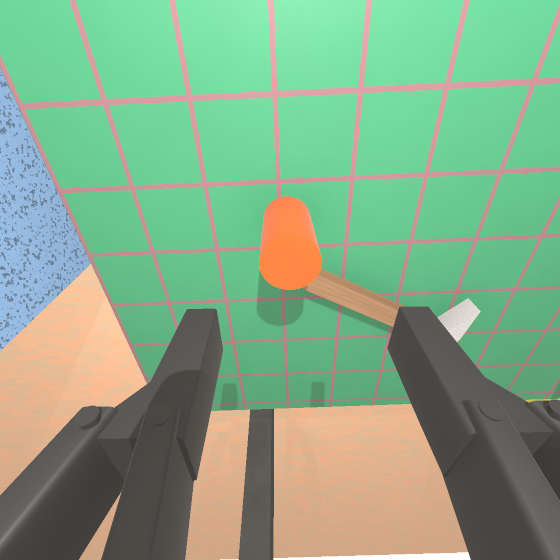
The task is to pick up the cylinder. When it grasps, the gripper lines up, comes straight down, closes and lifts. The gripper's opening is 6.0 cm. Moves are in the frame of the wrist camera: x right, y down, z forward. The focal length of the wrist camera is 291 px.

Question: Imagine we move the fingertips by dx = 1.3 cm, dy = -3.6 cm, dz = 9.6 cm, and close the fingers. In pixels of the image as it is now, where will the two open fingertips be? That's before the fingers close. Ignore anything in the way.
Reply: (269, 252) and (357, 252)

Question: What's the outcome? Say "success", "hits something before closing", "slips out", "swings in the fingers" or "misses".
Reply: hits something before closing
